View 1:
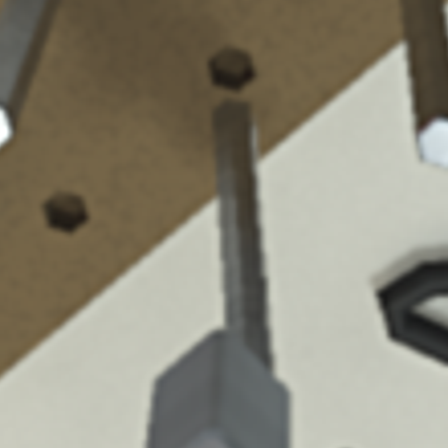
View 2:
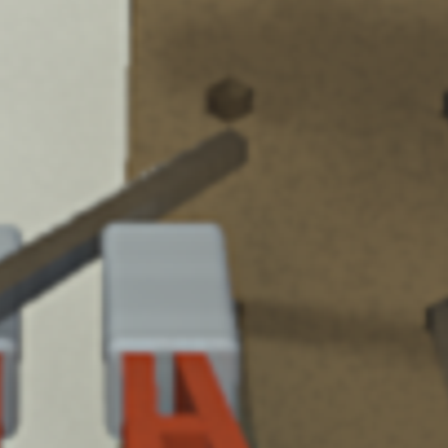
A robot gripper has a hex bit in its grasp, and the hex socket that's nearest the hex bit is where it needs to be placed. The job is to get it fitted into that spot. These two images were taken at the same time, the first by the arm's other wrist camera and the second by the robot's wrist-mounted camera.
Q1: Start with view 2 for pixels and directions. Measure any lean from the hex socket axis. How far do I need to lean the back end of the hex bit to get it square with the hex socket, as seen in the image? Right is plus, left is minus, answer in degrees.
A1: 18°

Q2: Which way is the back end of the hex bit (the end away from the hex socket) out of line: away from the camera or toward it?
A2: Toward it

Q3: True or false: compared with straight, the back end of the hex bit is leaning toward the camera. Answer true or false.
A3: true

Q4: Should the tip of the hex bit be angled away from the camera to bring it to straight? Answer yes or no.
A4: no
